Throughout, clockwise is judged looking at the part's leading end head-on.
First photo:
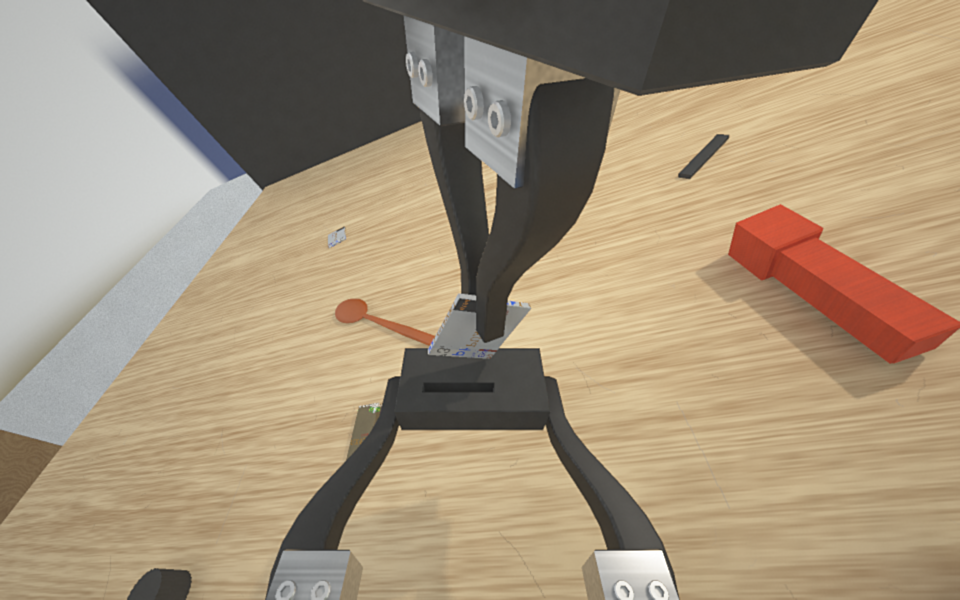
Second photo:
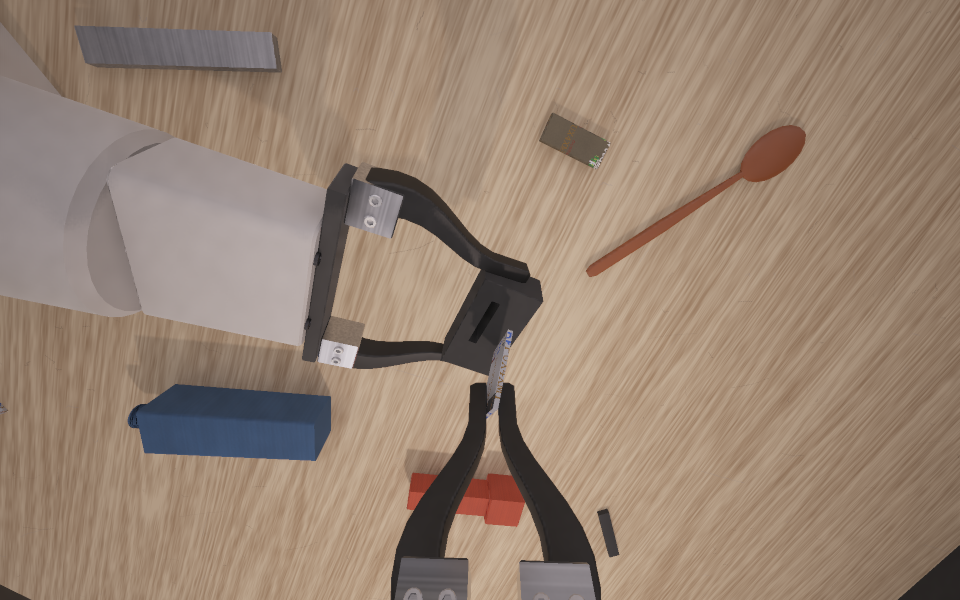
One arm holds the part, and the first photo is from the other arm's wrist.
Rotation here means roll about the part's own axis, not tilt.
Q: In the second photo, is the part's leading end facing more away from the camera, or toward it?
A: Away

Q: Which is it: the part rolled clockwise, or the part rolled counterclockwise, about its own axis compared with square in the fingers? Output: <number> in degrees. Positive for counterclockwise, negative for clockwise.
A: 14
